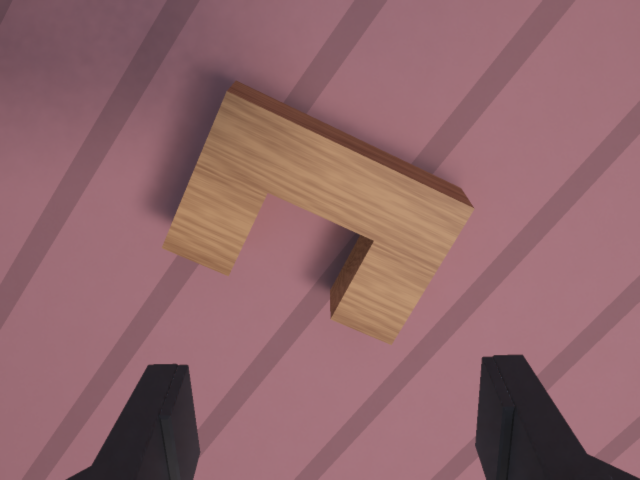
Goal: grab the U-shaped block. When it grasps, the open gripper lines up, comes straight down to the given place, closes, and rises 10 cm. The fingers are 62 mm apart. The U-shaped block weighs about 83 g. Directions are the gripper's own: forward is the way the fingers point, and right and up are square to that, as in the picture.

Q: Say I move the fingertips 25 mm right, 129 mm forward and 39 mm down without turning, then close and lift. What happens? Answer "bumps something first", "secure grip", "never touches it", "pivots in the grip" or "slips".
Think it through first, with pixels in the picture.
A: Open fingertips: (318, 291) and (461, 287)
Their height above the table: 14 mm
Way in: clear.
The fingers overlap it by 12 mm from their tips.
Width at the pads: 40 mm
Once gripped, the pads press on it head-on.
Weight: about 83 g
Center of mass: (321, 206), 45 mm horizontally from the middle of where it's gripped
The pads can hold that.
Answer: secure grip

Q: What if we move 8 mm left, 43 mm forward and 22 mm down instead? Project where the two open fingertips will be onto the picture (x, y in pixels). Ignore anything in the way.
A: (205, 378) and (414, 373)

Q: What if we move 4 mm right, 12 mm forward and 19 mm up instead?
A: (214, 306) and (489, 298)
